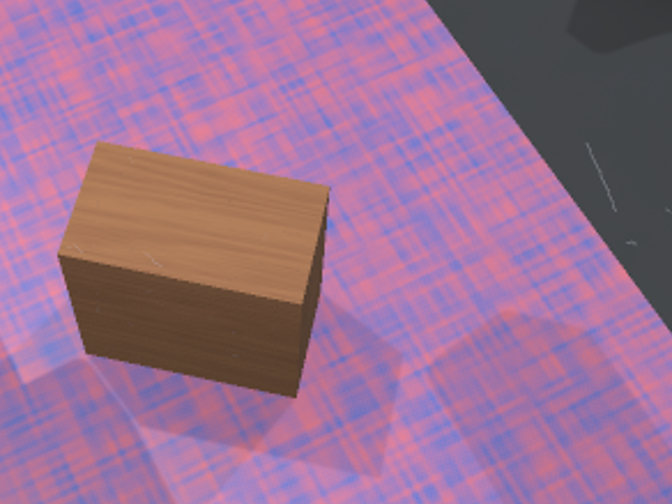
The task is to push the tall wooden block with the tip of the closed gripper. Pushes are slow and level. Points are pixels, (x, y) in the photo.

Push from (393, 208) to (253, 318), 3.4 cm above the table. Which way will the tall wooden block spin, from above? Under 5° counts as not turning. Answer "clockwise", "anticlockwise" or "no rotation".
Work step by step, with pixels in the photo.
In the photo, it goes mostly left.
The center of mass is at (200, 274). Projected to the push's height, it's at (200, 268).
The push's line passes below the center of mass.
Pushing left, below the center of mass, turns it clockwise.
Answer: clockwise
